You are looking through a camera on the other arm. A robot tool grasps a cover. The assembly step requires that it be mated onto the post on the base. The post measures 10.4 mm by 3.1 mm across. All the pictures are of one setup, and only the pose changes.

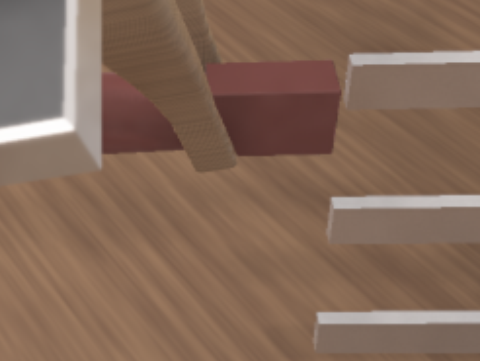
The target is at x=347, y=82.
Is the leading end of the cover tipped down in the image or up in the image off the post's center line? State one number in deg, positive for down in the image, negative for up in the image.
0
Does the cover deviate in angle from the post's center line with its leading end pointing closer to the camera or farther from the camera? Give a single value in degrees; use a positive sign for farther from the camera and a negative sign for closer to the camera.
0
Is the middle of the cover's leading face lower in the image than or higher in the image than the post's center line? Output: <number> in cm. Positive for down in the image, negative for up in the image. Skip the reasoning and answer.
0.4
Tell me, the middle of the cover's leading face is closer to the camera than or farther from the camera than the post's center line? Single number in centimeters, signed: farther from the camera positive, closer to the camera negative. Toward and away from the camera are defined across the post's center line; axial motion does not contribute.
-0.5
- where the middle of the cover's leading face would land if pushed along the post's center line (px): x=355, y=107

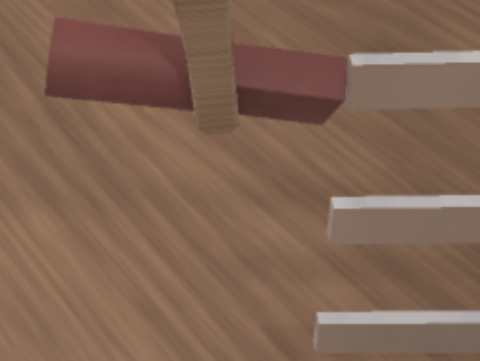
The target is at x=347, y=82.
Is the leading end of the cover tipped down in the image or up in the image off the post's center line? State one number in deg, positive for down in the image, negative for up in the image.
9
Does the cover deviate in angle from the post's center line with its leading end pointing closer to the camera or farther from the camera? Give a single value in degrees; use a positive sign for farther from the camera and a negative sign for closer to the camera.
3
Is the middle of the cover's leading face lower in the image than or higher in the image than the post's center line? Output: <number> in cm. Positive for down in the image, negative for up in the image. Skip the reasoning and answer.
0.2
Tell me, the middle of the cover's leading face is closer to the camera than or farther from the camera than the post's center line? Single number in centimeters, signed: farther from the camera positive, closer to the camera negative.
0.1
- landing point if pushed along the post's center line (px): x=346, y=92

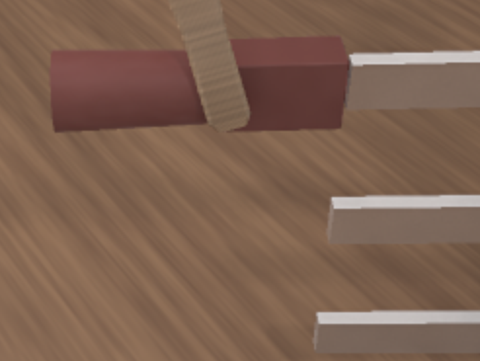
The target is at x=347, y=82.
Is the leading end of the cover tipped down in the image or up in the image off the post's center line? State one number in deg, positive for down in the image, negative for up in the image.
0
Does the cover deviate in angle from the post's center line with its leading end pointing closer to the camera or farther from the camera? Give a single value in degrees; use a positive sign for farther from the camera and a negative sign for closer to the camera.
0
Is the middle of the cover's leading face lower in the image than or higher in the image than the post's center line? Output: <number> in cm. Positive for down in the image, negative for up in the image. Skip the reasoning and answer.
0.0
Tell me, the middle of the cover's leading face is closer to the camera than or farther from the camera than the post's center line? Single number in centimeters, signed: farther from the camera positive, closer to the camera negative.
0.0
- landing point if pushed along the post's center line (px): x=347, y=82

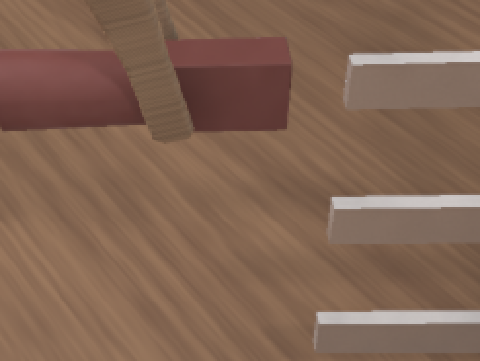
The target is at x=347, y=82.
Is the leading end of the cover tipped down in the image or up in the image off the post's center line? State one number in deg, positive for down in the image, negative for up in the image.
0
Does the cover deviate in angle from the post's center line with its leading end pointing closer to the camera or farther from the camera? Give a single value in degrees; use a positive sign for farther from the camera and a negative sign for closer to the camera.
0
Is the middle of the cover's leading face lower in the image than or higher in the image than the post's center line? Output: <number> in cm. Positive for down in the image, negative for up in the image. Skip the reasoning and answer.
0.0
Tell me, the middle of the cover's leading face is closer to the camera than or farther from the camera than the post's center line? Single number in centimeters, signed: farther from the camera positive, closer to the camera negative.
0.0
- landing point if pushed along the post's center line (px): x=347, y=82

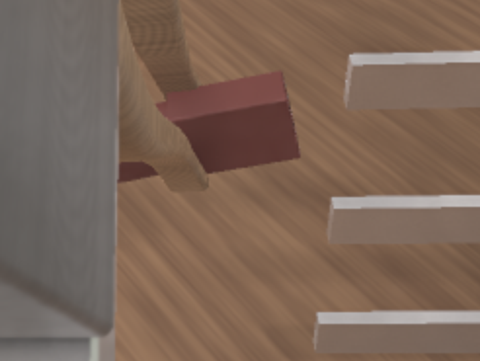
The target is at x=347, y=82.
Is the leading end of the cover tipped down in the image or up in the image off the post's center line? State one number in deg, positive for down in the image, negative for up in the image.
-9
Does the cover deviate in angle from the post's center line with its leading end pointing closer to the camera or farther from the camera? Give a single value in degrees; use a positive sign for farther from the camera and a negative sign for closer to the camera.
-9
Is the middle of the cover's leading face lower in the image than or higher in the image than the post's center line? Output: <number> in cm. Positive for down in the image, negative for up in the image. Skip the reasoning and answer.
0.6
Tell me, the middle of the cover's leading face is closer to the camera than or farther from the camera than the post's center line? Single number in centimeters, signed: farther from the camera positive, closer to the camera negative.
0.5
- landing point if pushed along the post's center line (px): x=343, y=113

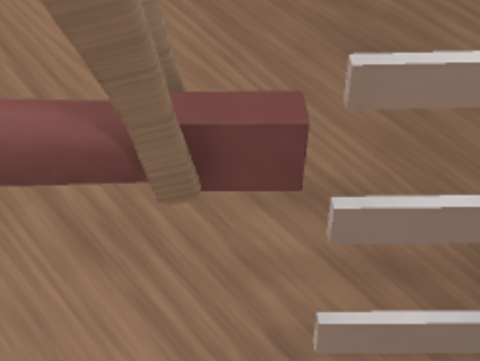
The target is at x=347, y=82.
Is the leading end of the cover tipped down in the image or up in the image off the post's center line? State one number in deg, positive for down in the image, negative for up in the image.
1
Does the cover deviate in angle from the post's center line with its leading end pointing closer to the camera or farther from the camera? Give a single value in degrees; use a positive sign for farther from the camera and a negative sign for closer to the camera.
0
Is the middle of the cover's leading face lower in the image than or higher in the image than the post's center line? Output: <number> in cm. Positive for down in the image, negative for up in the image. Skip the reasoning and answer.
1.0
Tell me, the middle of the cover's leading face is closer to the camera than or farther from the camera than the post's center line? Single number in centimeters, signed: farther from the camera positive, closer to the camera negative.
-1.3
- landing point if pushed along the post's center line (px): x=366, y=140

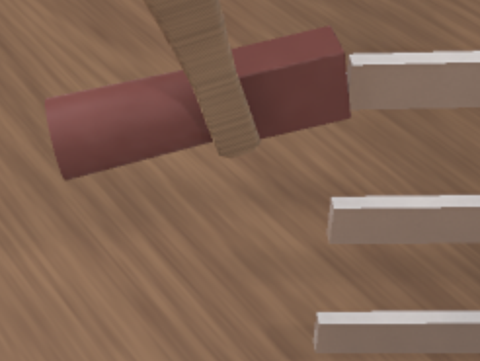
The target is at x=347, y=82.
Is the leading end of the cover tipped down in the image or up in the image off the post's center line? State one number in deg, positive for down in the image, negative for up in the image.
-12
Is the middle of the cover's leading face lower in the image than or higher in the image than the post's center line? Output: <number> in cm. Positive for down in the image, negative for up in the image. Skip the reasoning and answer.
-0.2
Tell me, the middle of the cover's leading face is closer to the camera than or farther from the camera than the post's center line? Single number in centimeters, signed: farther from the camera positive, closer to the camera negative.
-0.4
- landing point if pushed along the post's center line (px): x=352, y=71

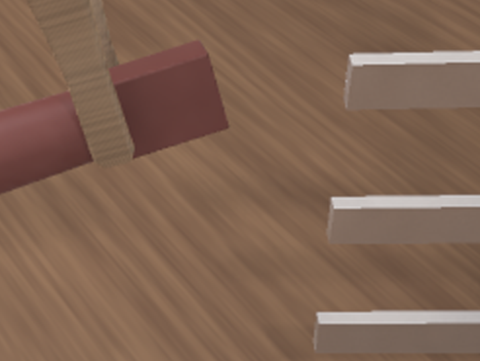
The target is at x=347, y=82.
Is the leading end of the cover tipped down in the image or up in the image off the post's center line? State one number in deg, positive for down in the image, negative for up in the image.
-17
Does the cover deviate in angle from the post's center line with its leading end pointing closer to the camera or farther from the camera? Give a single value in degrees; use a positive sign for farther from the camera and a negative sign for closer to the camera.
2
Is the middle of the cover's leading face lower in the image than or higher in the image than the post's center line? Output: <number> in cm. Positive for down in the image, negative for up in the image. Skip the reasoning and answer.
0.0
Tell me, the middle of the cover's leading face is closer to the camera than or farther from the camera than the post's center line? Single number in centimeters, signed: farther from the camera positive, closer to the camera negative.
0.2
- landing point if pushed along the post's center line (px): x=345, y=80
